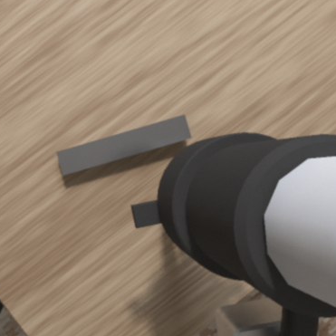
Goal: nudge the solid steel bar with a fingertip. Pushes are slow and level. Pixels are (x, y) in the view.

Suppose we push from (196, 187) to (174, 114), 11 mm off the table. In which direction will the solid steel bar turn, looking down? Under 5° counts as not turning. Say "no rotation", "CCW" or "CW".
CCW
